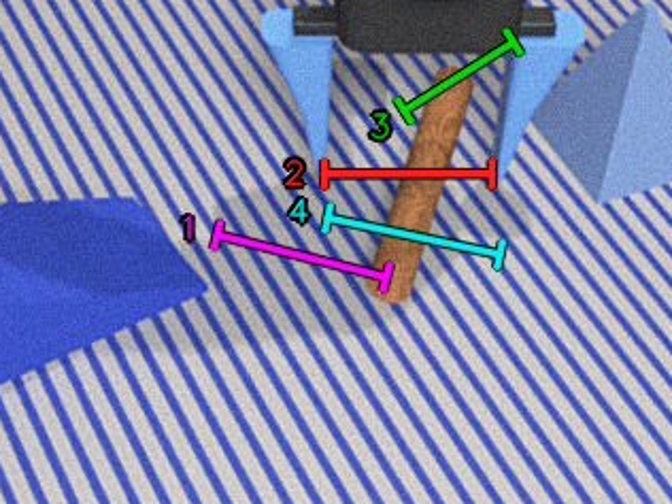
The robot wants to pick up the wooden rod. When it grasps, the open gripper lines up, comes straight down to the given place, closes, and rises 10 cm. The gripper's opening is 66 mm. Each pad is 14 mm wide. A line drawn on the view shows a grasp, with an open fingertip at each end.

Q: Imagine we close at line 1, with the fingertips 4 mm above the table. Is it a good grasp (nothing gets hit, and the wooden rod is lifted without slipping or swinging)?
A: No
